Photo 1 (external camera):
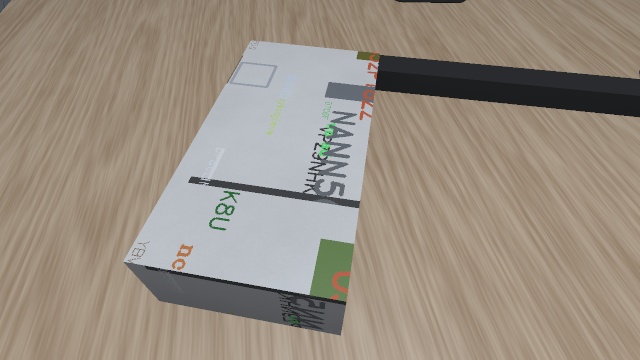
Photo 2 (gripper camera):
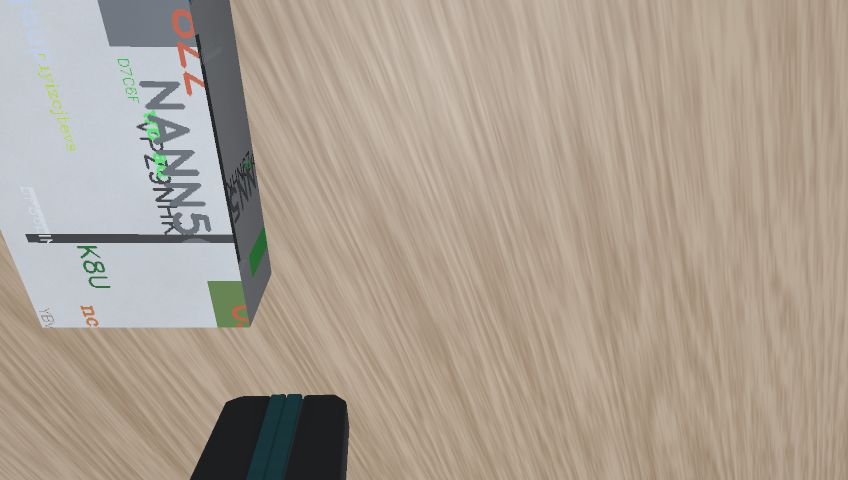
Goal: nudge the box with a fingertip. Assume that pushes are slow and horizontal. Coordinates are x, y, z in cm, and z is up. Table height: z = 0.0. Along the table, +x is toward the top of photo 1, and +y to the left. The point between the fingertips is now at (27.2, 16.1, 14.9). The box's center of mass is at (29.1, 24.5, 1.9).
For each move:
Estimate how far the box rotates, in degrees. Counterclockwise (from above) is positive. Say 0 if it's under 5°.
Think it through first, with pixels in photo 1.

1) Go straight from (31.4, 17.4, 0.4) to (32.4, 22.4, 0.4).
Center of mass: (286, 157)
Path: (408, 146) to (325, 135)
Looking along the push, its line passes 3.6 cm right of the center of mass.
Pushing on the right turns it counterclockwise.
Answer: 21
